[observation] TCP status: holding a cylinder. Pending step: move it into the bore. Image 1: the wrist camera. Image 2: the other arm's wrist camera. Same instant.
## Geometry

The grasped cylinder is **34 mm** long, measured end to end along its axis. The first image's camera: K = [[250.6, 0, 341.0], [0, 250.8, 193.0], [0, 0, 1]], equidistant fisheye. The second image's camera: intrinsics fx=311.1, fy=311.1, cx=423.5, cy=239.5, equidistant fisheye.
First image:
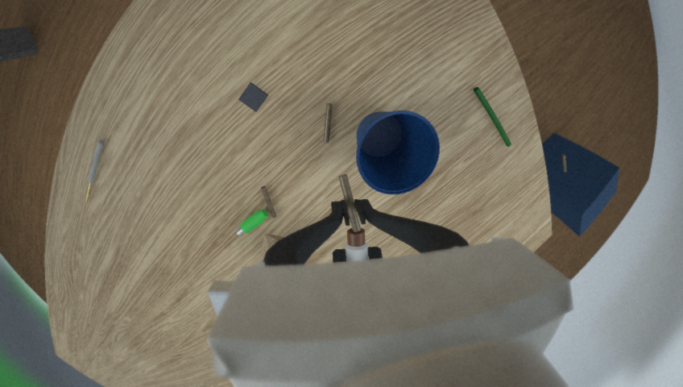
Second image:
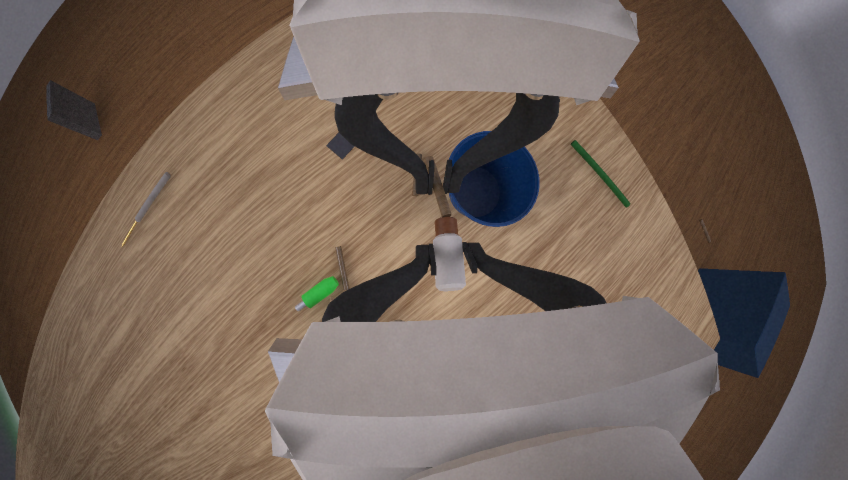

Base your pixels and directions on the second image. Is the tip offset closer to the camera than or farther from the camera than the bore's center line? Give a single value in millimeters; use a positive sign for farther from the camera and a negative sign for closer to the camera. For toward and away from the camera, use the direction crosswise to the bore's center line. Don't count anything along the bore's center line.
-2.8
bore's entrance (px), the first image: [355, 230]
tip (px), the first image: [357, 230]
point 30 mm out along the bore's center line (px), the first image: [353, 182]
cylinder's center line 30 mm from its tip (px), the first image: [344, 182]
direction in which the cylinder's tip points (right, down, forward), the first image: [0.25, 0.94, 0.22]
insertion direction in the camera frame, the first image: [0.06, 0.97, 0.23]
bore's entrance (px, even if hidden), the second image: [445, 220]
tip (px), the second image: [446, 216]
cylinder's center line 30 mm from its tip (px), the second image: [430, 165]
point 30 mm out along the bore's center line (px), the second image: [441, 168]
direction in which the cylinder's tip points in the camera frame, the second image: [0.25, 0.92, -0.31]
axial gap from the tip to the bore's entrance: 1.1 mm
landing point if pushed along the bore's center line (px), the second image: [447, 218]
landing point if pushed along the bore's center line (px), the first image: [357, 232]

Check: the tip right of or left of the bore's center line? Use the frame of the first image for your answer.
right

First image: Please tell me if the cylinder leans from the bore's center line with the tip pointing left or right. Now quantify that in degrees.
right, 11.4°

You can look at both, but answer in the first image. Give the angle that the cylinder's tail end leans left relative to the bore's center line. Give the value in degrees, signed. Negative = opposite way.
+11.4
